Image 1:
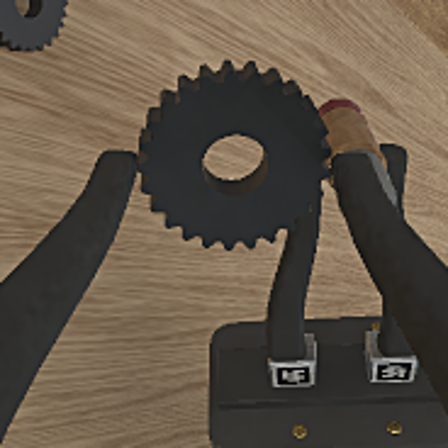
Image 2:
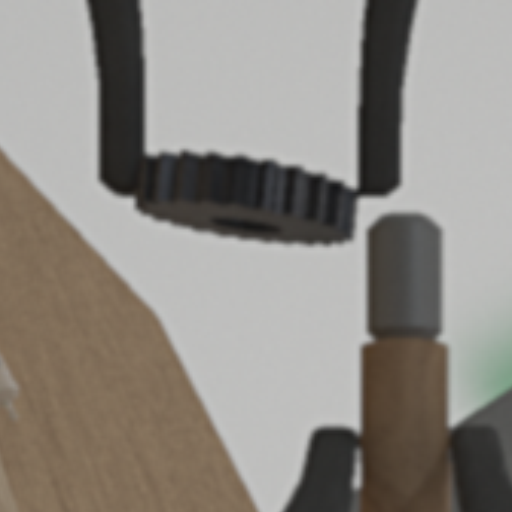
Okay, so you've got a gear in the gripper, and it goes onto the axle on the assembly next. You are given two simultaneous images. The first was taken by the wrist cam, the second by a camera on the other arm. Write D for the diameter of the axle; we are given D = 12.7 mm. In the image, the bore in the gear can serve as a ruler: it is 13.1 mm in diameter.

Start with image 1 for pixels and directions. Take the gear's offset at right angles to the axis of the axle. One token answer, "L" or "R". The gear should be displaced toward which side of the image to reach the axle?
R
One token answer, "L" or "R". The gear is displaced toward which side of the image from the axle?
L
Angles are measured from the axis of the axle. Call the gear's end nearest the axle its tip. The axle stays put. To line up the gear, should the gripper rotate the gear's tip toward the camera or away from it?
Rotate the tip 5.5° away from the camera.
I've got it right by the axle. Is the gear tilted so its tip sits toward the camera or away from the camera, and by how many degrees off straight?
Tip toward the camera, 5.5°
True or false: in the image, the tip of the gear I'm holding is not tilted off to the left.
False
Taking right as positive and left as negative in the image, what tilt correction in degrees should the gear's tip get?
6.0°
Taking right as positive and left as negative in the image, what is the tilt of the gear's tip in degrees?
-6.0°
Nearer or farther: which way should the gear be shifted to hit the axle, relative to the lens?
Farther
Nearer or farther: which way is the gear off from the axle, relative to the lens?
Nearer
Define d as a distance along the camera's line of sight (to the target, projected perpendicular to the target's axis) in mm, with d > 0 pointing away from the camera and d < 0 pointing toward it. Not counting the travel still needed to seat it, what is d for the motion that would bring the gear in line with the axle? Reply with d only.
17
